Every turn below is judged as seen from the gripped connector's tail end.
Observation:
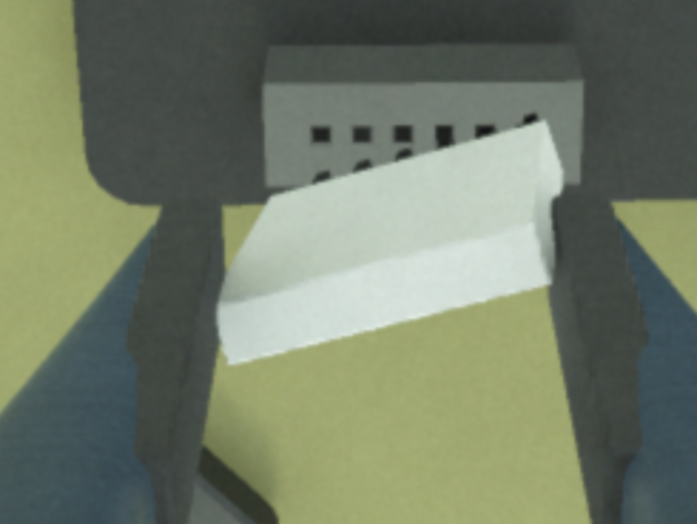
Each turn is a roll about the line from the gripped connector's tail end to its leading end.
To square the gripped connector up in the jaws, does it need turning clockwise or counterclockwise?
clockwise

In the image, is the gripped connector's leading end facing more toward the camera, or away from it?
away
